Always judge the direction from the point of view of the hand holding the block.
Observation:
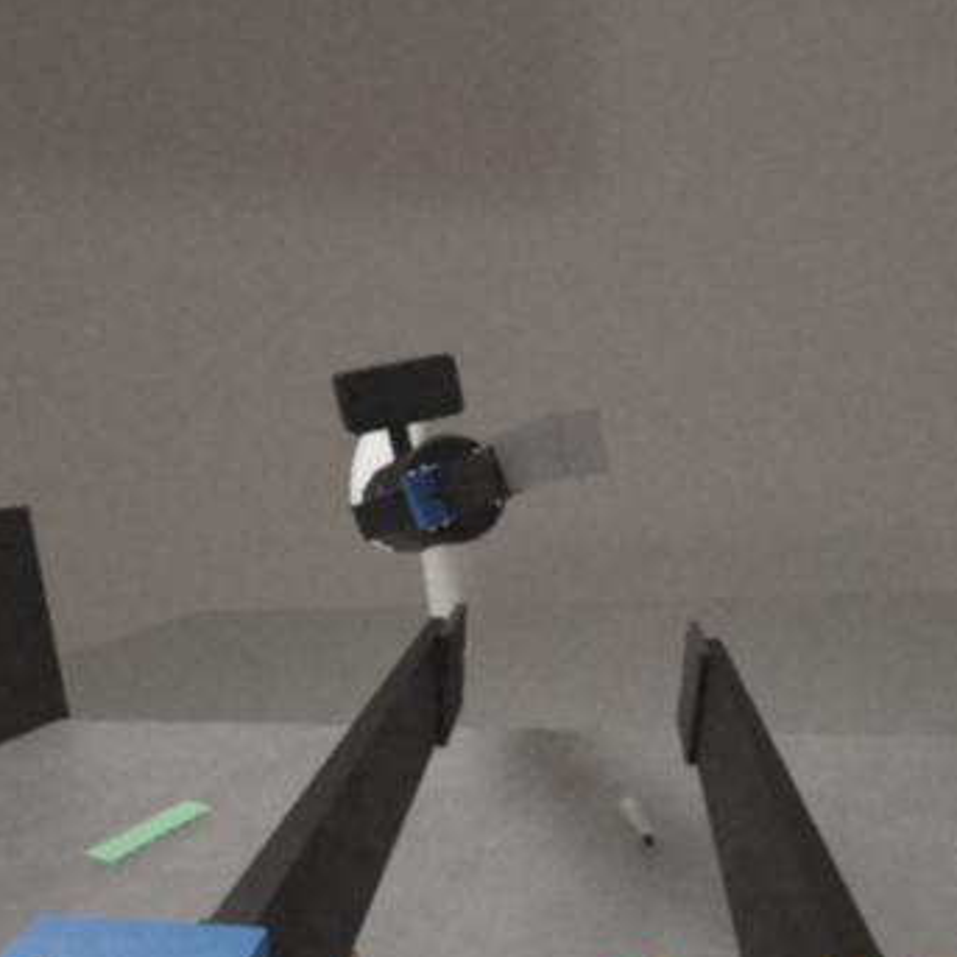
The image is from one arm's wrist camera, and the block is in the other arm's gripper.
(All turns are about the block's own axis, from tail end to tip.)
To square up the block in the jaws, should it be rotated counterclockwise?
No

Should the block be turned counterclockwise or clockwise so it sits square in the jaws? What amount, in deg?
Clockwise, 11°
